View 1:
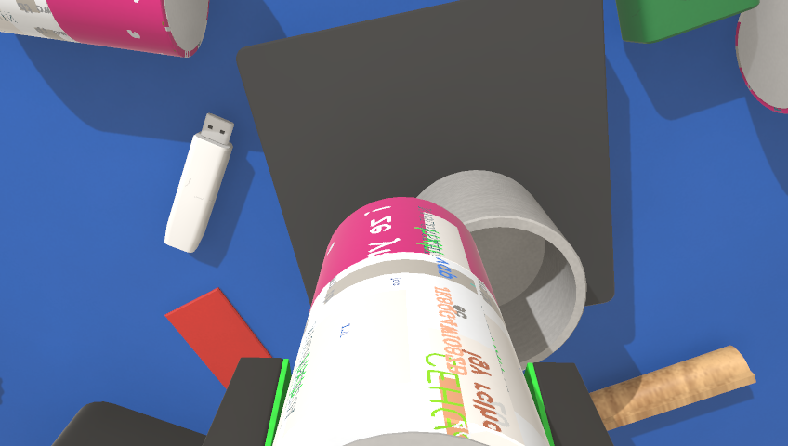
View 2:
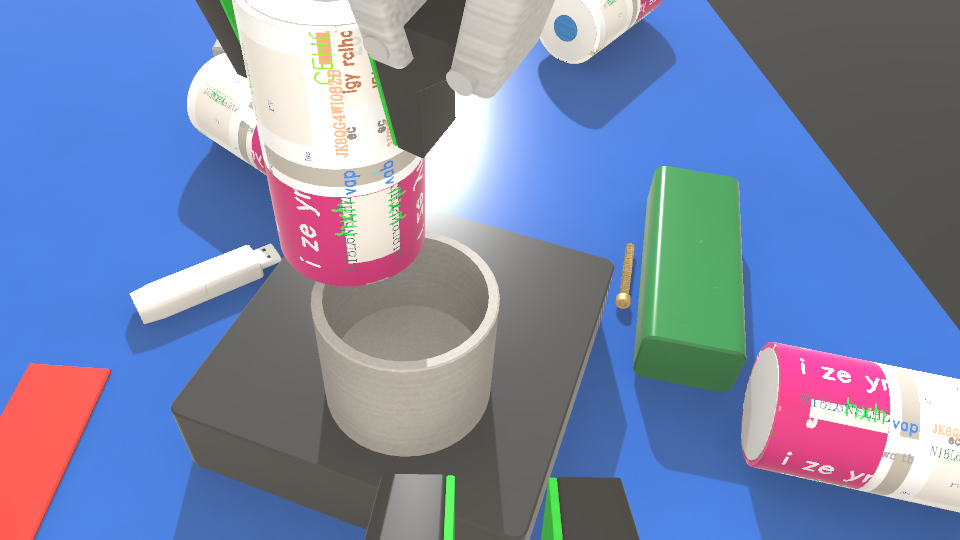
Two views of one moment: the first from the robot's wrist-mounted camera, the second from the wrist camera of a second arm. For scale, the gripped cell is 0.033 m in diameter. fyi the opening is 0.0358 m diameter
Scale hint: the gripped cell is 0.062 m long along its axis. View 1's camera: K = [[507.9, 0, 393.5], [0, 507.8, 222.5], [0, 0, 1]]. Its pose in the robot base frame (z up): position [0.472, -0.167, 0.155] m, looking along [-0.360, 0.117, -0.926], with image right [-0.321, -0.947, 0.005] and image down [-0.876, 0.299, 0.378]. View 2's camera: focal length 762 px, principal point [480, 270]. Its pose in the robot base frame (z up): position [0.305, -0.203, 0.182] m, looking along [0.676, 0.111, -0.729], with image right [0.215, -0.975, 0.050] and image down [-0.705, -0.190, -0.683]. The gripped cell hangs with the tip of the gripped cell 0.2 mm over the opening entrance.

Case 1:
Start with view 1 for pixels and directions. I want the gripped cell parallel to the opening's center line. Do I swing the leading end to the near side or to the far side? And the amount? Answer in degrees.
0 degrees
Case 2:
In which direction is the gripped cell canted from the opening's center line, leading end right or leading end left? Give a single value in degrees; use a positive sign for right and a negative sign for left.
0
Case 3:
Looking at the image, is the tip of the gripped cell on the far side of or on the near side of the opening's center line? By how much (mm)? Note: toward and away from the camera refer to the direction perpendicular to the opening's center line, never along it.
12.5 mm to the near side
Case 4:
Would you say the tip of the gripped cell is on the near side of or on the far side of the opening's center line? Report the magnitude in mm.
12.5 mm to the near side
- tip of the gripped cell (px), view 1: [401, 269]
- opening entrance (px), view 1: [494, 301]
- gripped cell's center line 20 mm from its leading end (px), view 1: [403, 321]
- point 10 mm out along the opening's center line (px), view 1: [503, 327]
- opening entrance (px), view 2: [406, 294]
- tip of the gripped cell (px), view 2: [353, 234]
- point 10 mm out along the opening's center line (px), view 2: [405, 262]
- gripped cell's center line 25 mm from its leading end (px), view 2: [344, 147]
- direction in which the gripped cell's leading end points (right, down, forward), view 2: [-0.05, 0.68, 0.73]
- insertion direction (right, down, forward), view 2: [-0.05, 0.68, 0.73]
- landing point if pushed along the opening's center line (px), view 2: [353, 235]
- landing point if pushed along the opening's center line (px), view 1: [401, 268]
